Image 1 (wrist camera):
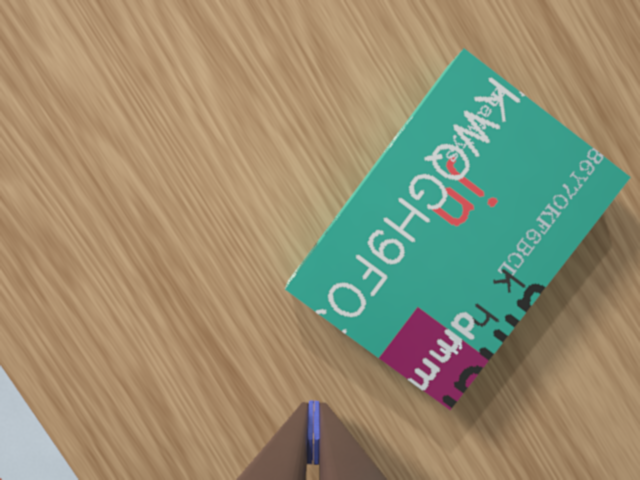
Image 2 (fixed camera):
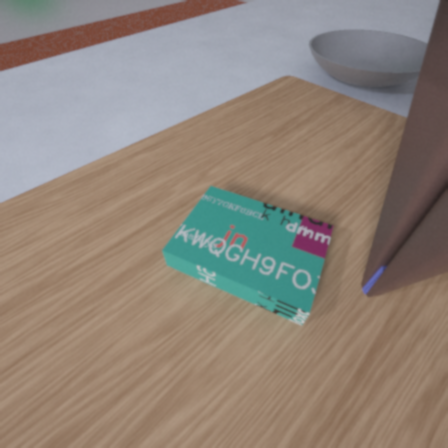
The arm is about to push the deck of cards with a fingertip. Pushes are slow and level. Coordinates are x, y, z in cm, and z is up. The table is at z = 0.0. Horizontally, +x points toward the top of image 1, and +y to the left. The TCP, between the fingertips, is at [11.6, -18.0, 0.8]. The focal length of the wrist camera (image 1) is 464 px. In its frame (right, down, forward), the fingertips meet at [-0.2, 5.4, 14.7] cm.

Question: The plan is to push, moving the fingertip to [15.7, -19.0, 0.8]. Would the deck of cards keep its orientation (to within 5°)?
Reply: No.
